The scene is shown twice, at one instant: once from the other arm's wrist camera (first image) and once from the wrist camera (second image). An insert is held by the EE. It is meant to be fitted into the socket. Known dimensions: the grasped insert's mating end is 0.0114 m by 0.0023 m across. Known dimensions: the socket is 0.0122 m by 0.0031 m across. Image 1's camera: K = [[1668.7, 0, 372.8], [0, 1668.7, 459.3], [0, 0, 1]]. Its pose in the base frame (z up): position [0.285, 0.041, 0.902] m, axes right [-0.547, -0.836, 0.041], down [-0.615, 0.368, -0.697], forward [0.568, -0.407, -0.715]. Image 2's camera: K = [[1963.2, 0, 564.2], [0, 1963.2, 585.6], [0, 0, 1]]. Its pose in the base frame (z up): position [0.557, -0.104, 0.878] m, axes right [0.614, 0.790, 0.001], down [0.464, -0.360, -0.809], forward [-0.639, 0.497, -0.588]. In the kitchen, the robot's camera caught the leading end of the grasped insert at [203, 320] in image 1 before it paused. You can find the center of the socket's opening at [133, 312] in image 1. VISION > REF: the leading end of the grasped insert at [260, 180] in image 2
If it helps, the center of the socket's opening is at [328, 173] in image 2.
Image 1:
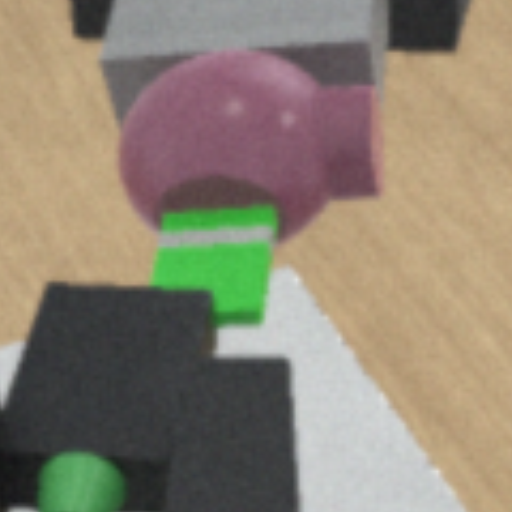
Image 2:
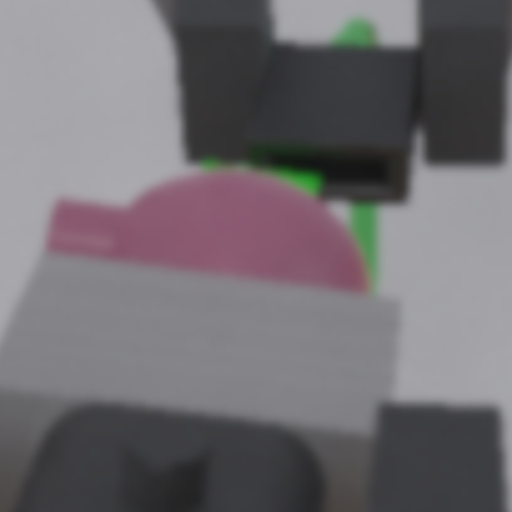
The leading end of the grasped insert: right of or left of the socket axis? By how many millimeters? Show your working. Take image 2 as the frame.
Tip at [260, 180], socket at [328, 173]
Gap along the axis ≈ 0.3 mm
Pushed straight in, it lands at [261, 179]
Its miss has a component of 64.2 px left
Scale that way ≈ 10.16 px/mm
Offset = 64.2 / 10.16 = 6.3 mm
Final answer: 6.3 mm left
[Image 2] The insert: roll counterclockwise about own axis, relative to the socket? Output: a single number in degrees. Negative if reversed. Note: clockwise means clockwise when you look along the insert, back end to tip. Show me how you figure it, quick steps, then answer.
Across its tip, its midline runs from [206, 173] to [314, 188]
Matched to the socket, that would run from [206, 179] to [315, 182]
So it's rolled about 7° clockwise
Final answer: -7
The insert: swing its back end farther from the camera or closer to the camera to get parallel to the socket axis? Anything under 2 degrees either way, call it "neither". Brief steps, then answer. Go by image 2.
Tip at [260, 180]
50 mm back along its center line: [199, 414]
If it were straight, that would be at [187, 466]
The difference has a component of 51.3 px closer to the camera
At about 10.29 px/mm, that's 51.3 / 10.29 = 5.0 mm
Its back end leans asin(5.0 / 50) = 6° that way, so its tip points farther from the camera
Final answer: farther
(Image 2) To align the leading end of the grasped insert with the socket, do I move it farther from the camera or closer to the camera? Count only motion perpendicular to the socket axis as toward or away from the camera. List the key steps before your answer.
Image 2: tip at [260, 180], socket at [328, 173]
Image 1: tip at [203, 320], socket at [133, 312]
Let g be the gap along the axis, d the offset away from image 2's camera, and s the offset to the right in image 2
s ≈ -6.3 mm
In image 2 it looks 2.1 mm out along the axis: 0.46 g + 0.89 d + 0.03 s = 2.1
In image 1 it looks 1.2 mm out along the axis: 0.64 g - 0.65 d - 0.4 s = 1.2
Solving: g = 0.4 mm, d = 2.4 mm
Final answer: closer
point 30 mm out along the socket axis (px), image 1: [182, 142]
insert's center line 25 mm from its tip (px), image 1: [231, 156]
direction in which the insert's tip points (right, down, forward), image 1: [-0.05, 0.75, -0.66]
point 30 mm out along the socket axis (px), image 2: [297, 328]
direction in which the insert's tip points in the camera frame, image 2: [-0.03, -0.54, 0.84]
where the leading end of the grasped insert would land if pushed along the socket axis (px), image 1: [203, 322]
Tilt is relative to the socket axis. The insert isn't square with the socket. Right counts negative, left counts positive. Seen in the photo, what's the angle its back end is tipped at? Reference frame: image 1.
3°
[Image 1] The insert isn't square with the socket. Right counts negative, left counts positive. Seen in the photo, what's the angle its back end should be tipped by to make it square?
-3°
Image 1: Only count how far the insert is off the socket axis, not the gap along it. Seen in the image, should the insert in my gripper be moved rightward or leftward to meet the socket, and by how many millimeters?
Leftward, 6.7 mm
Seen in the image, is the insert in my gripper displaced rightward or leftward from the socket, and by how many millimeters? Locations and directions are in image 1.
Rightward, 6.7 mm
